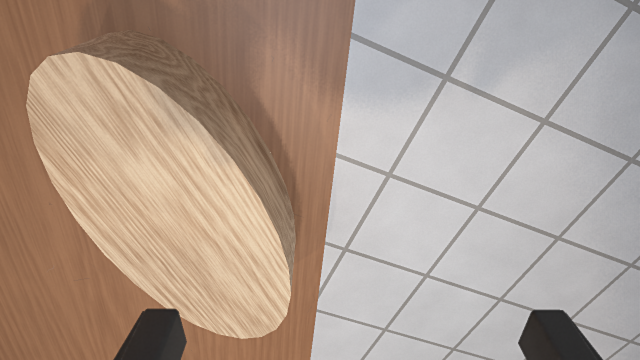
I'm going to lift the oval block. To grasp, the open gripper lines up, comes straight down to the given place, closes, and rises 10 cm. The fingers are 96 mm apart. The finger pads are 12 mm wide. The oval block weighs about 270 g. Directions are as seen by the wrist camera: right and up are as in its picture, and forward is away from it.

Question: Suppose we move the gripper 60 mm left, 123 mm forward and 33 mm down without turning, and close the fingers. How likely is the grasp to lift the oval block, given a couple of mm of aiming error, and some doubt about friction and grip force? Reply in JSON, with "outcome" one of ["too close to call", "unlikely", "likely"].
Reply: {"outcome": "unlikely"}

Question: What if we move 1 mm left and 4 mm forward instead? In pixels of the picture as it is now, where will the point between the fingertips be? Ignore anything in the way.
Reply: (350, 320)

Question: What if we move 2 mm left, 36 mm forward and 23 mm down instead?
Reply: (338, 350)

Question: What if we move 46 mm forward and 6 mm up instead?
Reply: (343, 268)

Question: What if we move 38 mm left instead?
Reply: (219, 326)
